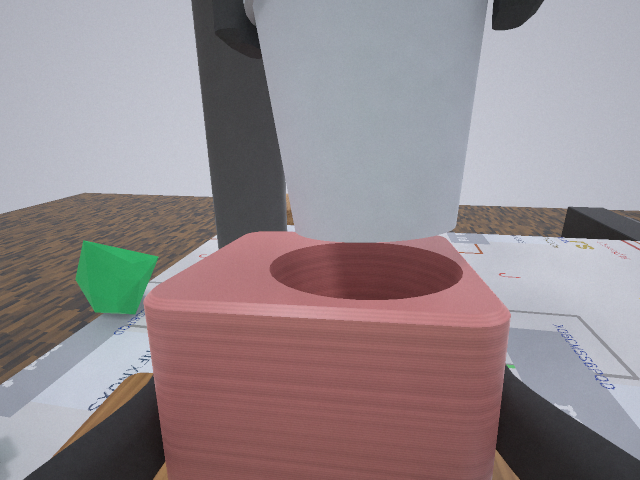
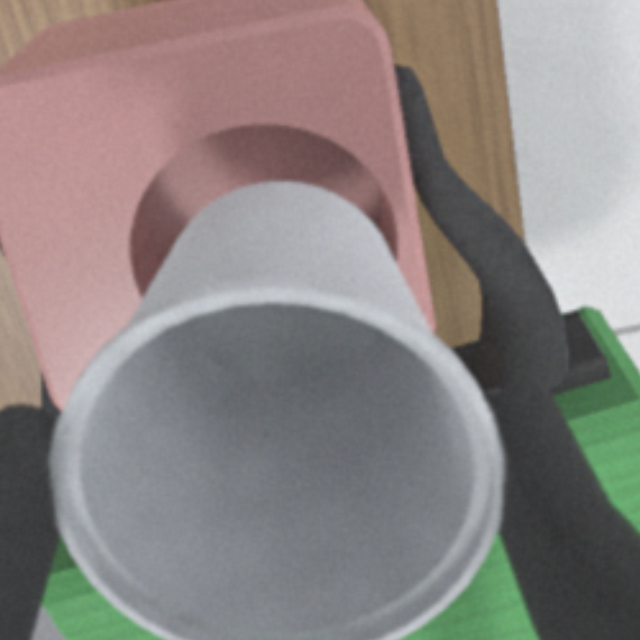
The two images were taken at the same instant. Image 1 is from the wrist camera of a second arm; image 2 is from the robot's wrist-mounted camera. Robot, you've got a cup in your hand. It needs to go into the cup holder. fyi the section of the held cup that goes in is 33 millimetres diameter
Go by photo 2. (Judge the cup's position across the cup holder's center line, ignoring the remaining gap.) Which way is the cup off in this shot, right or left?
It's off to the right.

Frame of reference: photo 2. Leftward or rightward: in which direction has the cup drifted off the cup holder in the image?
Rightward

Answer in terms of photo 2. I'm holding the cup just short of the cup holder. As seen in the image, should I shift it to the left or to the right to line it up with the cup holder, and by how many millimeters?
To the left, 2.2 mm

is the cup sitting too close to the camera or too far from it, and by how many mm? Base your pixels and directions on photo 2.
too far from the camera, 1.4 mm

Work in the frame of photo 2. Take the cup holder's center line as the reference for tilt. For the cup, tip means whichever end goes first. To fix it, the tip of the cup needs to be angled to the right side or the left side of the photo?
It needs to be angled to the left side.
